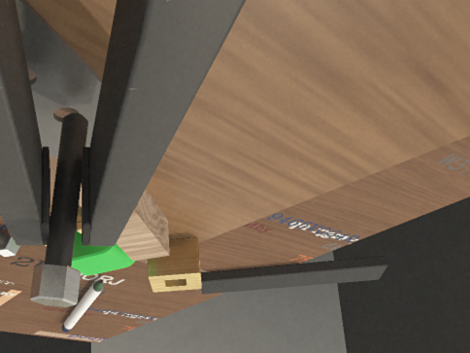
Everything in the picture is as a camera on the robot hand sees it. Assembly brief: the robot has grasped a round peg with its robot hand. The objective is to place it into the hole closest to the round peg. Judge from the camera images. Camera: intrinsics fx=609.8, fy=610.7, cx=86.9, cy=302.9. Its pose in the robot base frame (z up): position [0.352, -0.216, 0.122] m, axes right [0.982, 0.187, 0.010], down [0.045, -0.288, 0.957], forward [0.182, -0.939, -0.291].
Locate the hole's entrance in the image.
(66, 115)
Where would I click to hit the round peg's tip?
(76, 116)
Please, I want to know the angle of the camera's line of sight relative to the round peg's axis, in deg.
63
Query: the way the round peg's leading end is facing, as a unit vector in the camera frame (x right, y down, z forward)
[0.11, -0.98, 0.17]
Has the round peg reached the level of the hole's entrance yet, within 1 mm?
No
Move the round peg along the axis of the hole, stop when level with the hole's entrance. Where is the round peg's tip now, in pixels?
(75, 104)
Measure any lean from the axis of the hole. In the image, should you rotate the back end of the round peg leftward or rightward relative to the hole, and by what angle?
Rightward, 7°
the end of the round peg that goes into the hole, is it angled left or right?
right
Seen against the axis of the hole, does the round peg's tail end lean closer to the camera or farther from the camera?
Farther
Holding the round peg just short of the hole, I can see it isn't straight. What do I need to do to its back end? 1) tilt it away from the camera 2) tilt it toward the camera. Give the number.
2
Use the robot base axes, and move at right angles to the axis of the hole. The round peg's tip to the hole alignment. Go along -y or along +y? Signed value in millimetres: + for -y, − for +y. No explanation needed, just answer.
5.8
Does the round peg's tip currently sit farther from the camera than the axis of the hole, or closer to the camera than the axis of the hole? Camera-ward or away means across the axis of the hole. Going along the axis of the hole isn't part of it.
Closer
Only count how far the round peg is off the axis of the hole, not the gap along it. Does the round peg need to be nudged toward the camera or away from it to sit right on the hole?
Away from it
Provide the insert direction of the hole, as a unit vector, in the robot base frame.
[0.00, 0.00, -1.00]
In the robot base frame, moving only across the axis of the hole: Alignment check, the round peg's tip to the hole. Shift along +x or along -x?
-x
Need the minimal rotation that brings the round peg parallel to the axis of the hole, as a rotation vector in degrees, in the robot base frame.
[-8, 6, 0]
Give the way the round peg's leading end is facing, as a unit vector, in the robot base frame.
[0.10, 0.14, -0.99]
